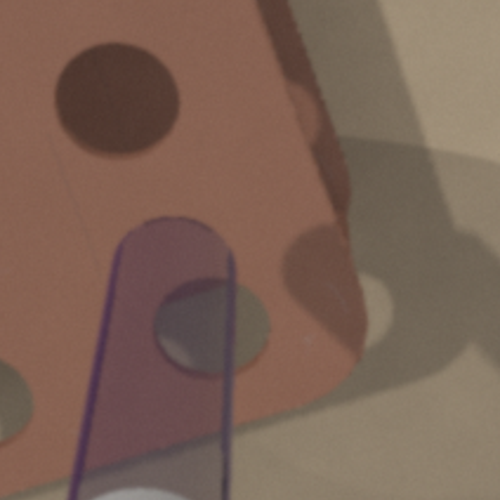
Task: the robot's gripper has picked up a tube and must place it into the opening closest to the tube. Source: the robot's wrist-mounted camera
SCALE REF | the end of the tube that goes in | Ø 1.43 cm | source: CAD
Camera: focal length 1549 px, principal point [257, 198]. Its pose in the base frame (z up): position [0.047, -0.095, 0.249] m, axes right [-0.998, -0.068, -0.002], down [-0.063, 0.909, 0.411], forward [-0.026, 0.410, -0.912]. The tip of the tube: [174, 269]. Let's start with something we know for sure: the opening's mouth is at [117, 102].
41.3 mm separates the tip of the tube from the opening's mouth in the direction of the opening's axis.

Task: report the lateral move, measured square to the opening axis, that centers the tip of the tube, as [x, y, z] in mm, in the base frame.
[10.2, -4.0, 0.0]
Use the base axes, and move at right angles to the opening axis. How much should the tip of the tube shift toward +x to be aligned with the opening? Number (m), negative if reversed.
0.0102
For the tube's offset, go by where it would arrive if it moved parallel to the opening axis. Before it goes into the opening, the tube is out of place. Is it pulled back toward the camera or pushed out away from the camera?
Pushed out
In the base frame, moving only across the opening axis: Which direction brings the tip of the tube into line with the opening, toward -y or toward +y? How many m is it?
-y, 0.0040 m
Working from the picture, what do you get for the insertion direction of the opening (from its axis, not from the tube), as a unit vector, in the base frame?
[0.00, 0.00, -1.00]
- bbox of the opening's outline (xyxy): [54, 42, 179, 160]
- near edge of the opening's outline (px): [126, 43]
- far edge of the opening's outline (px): [107, 159]
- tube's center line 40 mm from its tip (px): [152, 469]
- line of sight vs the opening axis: 21.4°
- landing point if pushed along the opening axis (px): [189, 134]
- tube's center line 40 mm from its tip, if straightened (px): [152, 469]
